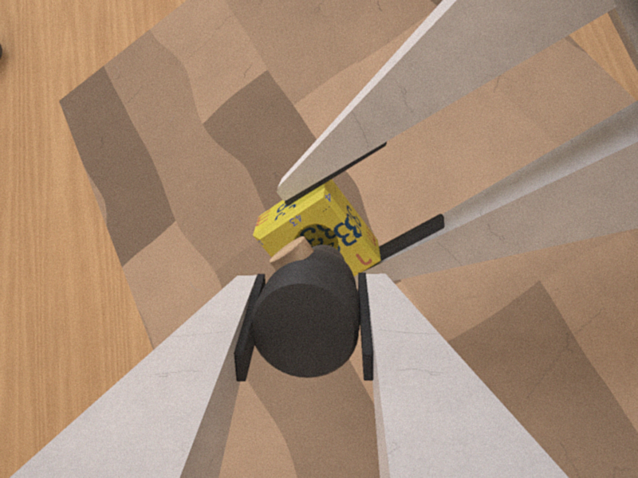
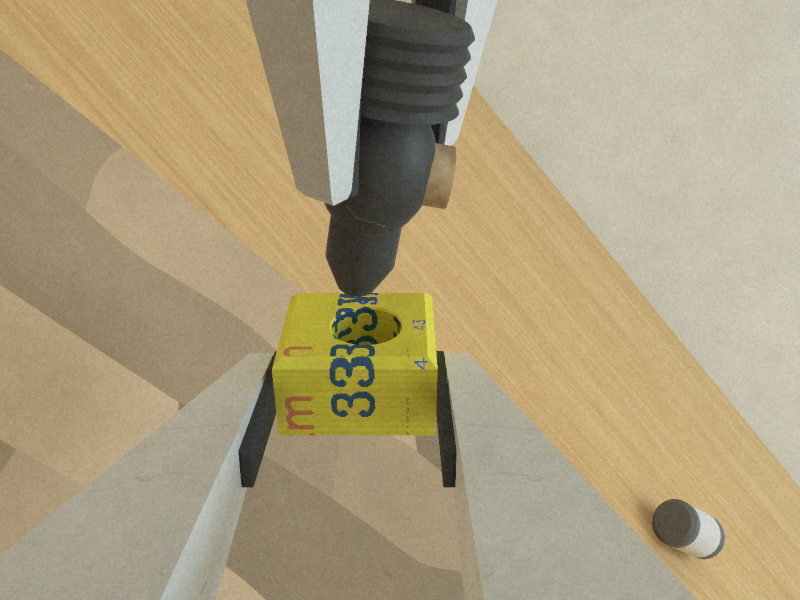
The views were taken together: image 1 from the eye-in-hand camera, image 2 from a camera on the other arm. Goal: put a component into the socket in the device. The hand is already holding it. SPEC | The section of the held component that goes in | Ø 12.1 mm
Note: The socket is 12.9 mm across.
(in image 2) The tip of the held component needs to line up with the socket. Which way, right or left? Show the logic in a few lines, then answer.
Leading end at (355, 286), socket at (366, 325)
Gap along the axis ≈ 9.3 mm
Pushed straight in, it lands at (356, 331)
Its miss has a component of 9.8 px left
Scale that way ≈ 5.47 px/mm
Offset = 9.8 / 5.47 = 1.8 mm
=> Right
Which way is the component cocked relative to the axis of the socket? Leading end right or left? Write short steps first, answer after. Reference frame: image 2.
Leading end at (355, 286)
30 mm back along its center line: (382, 122)
If it were straight, that would be at (350, 118)
The difference has a component of 32.7 px right
At about 6.4 px/mm, that's 32.7 / 6.4 = 5.1 mm
Its rear end leans asin(5.1 / 30) = 10° that way, so its leading end points left
=> Left
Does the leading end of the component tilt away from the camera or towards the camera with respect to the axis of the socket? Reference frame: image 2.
Away
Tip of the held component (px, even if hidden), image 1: (325, 259)
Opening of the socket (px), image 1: (316, 244)
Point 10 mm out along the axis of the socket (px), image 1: (315, 260)
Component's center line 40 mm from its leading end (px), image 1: (307, 318)
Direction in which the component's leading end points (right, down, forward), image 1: [0.11, -0.27, 0.96]
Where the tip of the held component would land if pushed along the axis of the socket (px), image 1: (326, 245)
